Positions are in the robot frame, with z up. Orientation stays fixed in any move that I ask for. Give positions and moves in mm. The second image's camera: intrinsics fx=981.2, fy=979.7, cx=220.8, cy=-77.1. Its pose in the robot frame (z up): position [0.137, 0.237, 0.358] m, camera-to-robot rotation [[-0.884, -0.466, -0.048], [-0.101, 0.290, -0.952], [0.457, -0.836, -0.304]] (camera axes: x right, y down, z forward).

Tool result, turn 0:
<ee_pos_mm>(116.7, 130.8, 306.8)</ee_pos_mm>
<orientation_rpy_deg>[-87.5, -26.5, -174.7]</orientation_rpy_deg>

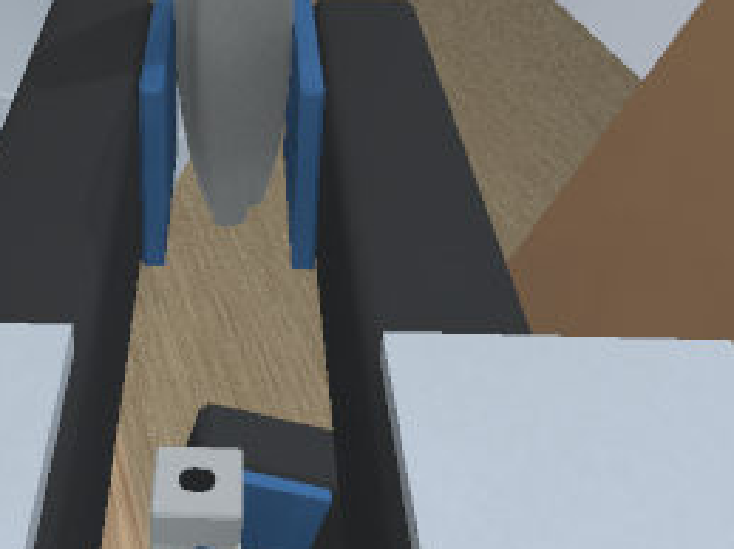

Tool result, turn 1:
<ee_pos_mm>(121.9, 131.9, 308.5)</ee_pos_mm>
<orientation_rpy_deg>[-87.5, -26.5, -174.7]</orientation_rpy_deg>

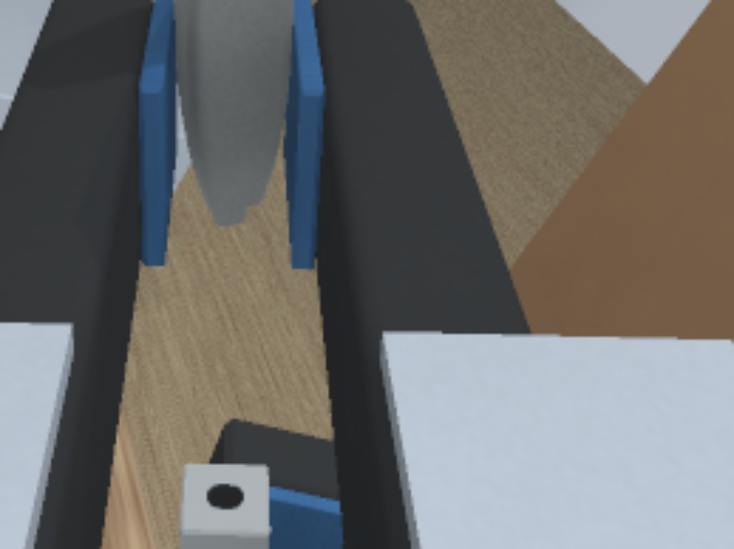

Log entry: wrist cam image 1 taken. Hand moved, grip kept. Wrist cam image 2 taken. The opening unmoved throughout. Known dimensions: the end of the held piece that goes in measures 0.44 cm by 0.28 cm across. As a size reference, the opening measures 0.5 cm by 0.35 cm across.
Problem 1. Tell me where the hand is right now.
(121.9, 131.9, 308.5)

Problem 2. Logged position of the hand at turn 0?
(116.7, 130.8, 306.8)
